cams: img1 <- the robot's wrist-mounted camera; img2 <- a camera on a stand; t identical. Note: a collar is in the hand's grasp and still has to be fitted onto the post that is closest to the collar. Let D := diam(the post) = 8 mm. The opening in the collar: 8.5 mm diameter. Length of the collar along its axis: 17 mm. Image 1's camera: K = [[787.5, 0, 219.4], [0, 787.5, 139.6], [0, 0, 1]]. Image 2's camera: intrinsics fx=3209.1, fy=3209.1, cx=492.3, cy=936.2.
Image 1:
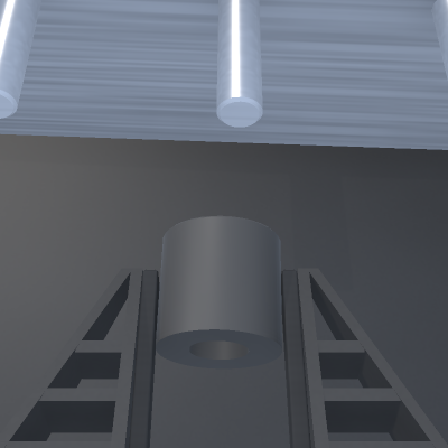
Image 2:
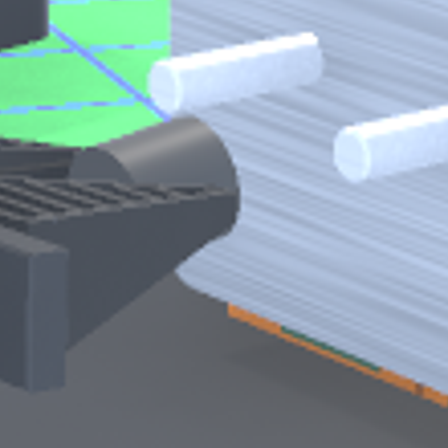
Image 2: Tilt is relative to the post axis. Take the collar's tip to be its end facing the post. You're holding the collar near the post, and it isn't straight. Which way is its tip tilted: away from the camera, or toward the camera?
toward

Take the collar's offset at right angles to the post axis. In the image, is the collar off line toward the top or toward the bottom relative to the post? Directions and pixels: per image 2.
Toward the top

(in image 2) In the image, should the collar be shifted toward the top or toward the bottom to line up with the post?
Toward the bottom

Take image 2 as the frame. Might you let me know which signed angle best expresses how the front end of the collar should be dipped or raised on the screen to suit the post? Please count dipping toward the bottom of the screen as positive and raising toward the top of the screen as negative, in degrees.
+6°

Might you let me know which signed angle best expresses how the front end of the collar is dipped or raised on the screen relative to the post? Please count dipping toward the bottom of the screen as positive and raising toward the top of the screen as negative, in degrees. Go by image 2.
-6°

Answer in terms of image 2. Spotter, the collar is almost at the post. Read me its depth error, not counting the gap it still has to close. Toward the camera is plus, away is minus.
-2.5 mm

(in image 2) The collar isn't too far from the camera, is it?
Yes, it is.
